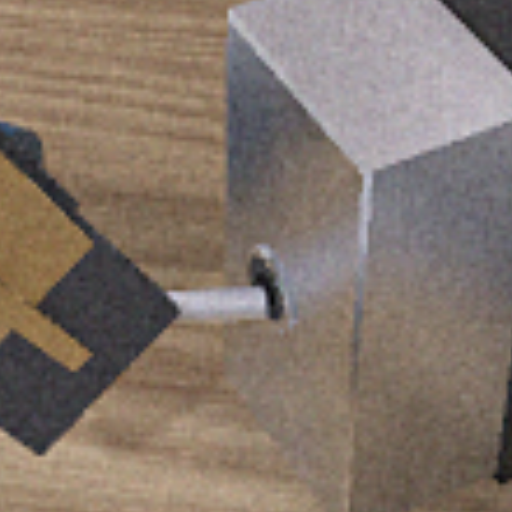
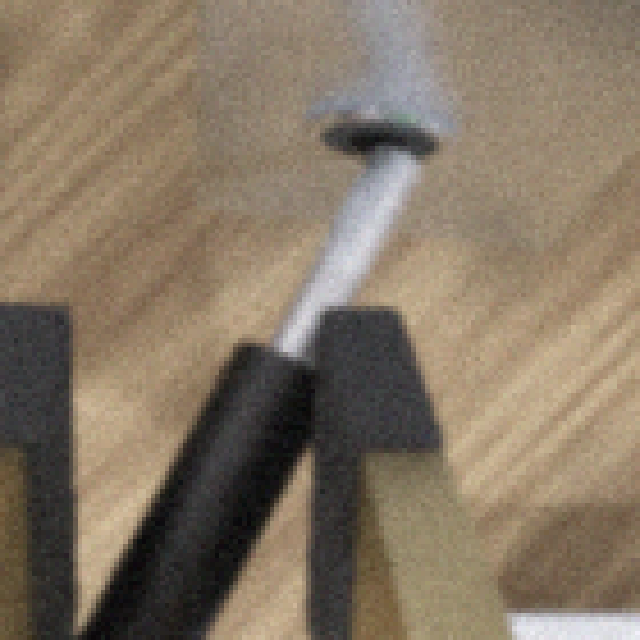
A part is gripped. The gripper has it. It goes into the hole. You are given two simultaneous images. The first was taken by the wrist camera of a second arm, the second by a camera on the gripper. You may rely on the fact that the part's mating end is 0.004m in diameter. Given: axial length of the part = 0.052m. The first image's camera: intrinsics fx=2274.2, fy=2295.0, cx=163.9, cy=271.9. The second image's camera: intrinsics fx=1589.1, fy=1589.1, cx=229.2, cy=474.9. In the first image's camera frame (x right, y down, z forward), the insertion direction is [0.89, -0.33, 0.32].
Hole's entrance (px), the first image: (265, 289)
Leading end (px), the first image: (267, 302)
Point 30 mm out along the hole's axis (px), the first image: (46, 373)
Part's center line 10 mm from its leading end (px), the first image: (187, 306)
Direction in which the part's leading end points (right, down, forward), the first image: [0.99, -0.04, 0.11]
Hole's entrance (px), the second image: (378, 141)
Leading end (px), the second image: (400, 155)
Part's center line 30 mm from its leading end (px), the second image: (206, 518)
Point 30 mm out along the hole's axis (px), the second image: (331, 555)
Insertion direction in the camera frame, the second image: [0.12, -0.99, 0.11]
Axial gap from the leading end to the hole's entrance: 0.7 mm
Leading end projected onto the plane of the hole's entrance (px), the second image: (401, 146)
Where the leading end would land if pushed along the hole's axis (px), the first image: (272, 300)

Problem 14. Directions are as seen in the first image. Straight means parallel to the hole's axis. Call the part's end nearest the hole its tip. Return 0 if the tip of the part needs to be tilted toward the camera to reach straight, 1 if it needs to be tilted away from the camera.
1

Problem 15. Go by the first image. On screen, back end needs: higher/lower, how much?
Lower, 18°
